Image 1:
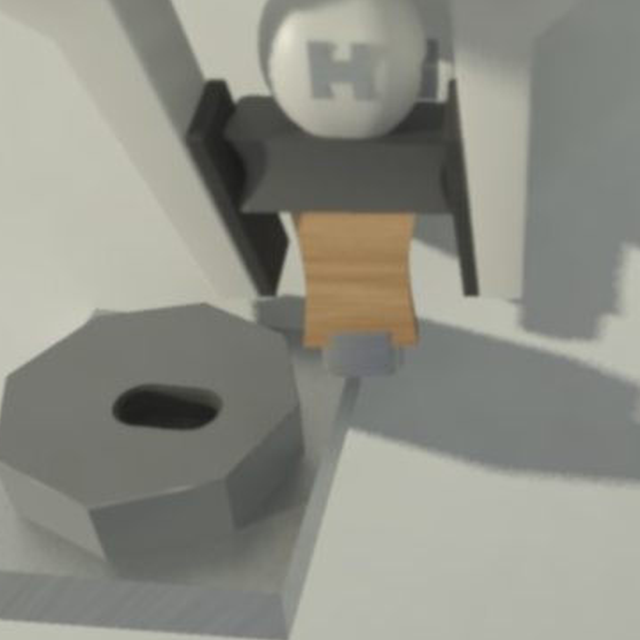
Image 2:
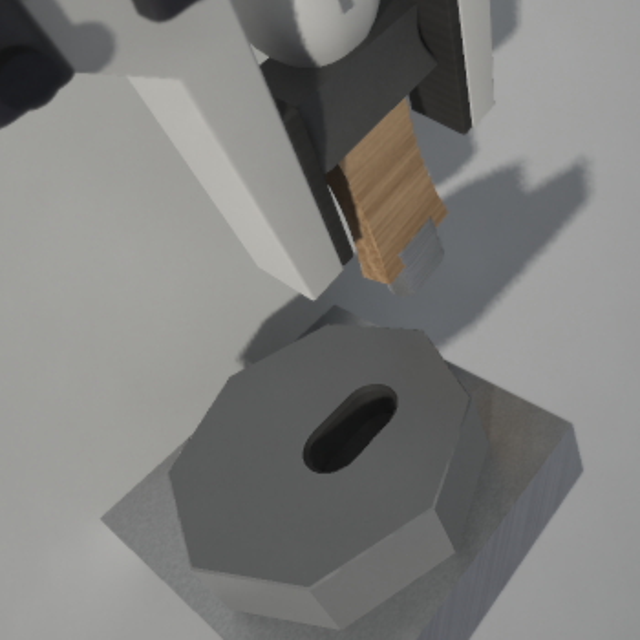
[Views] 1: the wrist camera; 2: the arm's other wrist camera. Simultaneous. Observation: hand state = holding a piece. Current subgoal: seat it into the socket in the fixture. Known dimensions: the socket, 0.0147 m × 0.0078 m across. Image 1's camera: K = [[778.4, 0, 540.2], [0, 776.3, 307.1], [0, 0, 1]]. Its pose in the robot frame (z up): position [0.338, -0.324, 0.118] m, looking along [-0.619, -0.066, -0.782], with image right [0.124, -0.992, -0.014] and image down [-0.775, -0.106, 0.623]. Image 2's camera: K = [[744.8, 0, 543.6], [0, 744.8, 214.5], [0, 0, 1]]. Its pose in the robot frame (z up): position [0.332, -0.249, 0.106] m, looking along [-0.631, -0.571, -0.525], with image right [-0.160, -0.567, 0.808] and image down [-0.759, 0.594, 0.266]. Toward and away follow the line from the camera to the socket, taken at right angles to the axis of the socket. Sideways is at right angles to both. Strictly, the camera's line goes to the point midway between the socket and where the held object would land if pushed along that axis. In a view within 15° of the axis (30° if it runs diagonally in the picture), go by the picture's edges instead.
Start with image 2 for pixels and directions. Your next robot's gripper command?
Roll the piece 8.3° clockwise, as seen from its tail end. Shift the piece 19 mm left and 23 mm toward the camera. Then push it straight in.
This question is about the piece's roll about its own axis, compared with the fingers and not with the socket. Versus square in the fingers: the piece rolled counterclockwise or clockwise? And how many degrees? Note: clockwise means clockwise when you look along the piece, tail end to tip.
counterclockwise, 7.4°
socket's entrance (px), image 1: (168, 406)
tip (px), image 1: (364, 364)
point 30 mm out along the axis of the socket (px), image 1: (128, 247)
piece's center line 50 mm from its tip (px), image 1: (346, 79)
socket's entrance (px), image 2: (351, 426)
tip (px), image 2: (418, 271)
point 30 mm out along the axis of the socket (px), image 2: (271, 282)
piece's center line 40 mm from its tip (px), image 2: (338, 72)
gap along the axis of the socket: 2 mm
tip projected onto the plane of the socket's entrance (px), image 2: (421, 279)
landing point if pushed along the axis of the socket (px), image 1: (364, 373)
